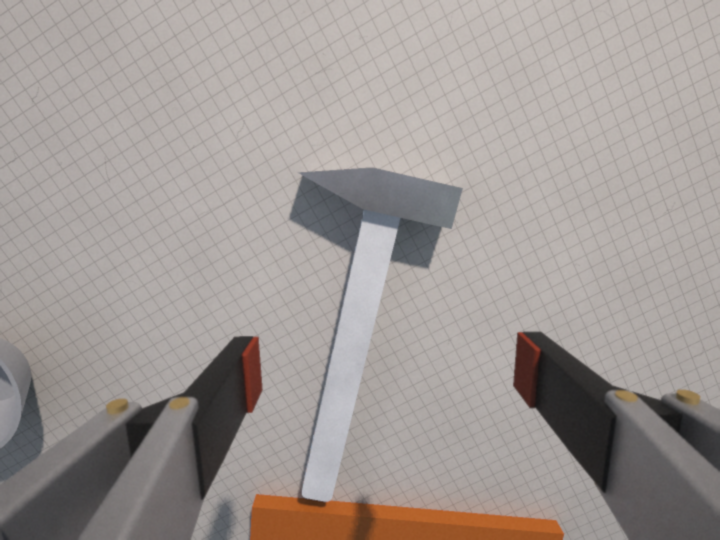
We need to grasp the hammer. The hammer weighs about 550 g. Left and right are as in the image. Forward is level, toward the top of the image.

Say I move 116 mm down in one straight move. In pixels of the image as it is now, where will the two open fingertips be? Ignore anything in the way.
[303, 283] and [446, 281]

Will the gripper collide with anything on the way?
No.

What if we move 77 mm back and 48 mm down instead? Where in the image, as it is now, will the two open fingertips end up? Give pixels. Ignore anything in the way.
[290, 457] and [467, 454]

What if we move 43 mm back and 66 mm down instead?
[293, 380] and [462, 377]

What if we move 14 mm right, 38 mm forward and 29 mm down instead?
[305, 248] and [528, 245]

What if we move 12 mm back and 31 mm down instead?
[278, 356] and [486, 353]

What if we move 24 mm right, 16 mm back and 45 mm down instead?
[334, 352] and [526, 349]

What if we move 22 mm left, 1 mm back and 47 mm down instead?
[237, 321] and [431, 318]
